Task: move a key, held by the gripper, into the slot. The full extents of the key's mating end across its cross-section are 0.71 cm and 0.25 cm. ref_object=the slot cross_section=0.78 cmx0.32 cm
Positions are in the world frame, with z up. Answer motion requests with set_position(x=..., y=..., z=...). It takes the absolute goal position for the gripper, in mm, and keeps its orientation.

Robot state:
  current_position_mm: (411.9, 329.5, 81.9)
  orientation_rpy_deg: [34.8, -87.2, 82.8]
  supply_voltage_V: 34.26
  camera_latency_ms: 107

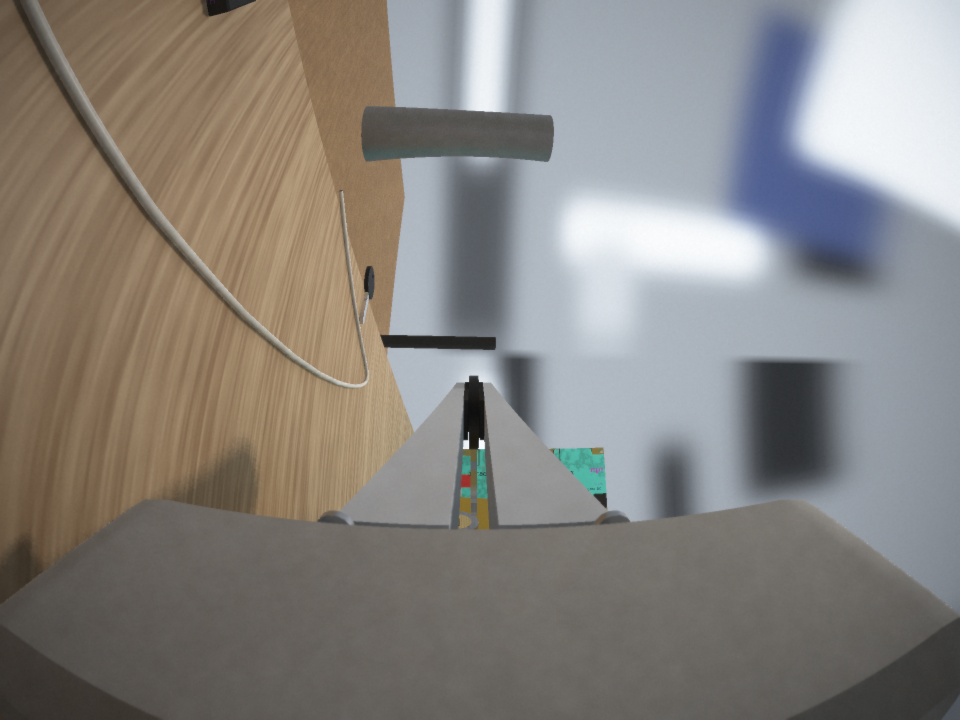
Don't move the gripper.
set_position(x=411.9, y=329.5, z=81.9)
